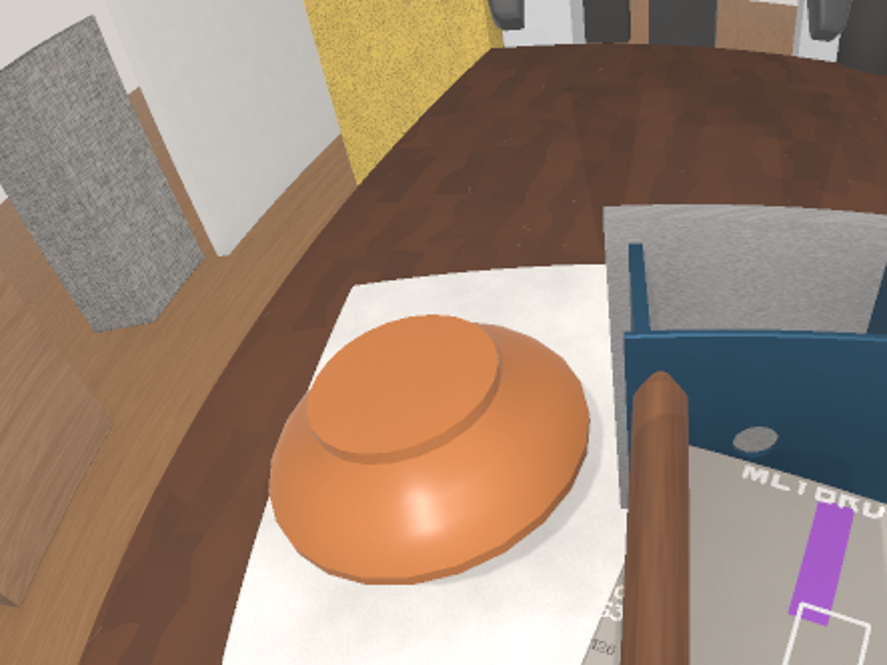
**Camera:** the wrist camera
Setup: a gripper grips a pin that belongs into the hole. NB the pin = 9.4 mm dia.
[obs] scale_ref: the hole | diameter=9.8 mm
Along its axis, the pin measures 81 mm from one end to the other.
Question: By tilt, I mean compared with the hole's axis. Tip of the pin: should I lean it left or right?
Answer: Left.

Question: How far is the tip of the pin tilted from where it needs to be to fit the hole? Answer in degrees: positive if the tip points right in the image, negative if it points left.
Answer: +4°

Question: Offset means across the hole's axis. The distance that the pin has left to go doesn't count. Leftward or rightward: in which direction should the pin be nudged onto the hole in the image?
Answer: Rightward

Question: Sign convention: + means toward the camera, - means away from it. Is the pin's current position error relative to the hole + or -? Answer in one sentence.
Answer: The error is +.
